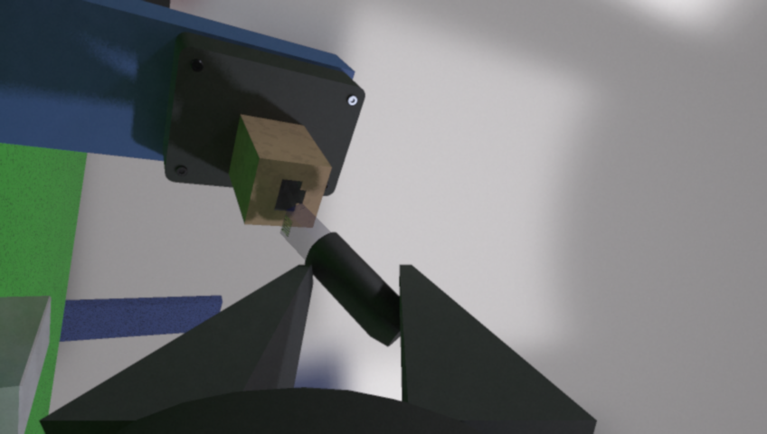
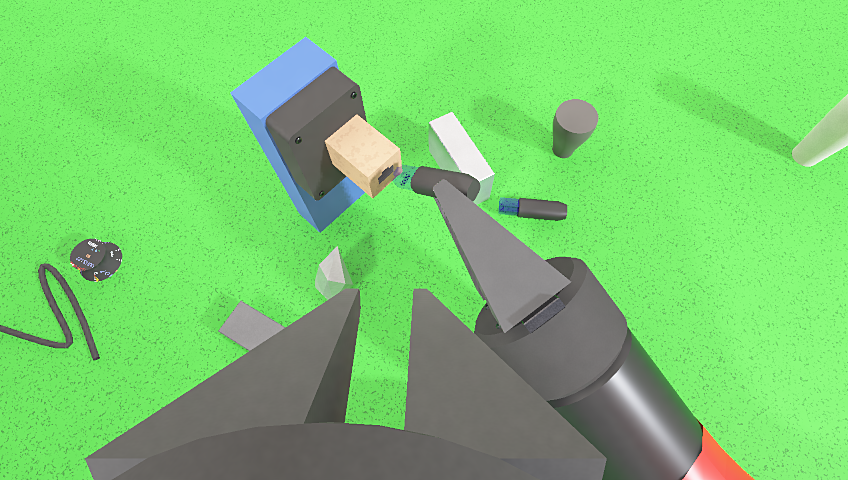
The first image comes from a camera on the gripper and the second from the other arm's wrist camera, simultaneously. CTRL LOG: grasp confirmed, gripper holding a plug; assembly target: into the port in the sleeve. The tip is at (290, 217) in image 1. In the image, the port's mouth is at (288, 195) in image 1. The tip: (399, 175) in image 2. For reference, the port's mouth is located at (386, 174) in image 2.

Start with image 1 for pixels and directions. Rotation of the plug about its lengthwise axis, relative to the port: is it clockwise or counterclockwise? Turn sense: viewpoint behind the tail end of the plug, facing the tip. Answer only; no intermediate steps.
Counterclockwise
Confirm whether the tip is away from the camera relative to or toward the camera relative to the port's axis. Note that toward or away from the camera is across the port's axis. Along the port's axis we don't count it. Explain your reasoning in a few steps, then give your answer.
Image 1: tip at (290, 217), port at (288, 195)
Image 2: tip at (399, 175), port at (386, 174)
Let g be the gap along the axis, d the offset away from image 1's camera, and s the offset to the right in image 1
s ≈ -2.4 mm
In image 1 it looks 6.9 mm out along the axis: 0.57 g + 0.82 d + 0.01 s = 6.9
In image 2 it looks 6.5 mm out along the axis: 0.91 g - 0.1 d - 0.41 s = 6.5
Solving: g = 6.5 mm, d = 3.9 mm
So: Away
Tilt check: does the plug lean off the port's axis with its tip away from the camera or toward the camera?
Toward
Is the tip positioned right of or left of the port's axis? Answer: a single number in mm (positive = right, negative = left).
-2.4
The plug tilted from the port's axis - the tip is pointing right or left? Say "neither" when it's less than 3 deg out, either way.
Left
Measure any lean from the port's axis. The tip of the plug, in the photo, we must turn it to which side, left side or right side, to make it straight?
right
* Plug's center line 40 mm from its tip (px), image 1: (373, 304)
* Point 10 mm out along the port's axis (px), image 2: (398, 184)
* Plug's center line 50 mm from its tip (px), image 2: (470, 189)
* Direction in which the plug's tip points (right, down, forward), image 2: [-0.75, -0.22, 0.63]
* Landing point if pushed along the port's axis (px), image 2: (391, 169)
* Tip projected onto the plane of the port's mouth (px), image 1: (285, 207)
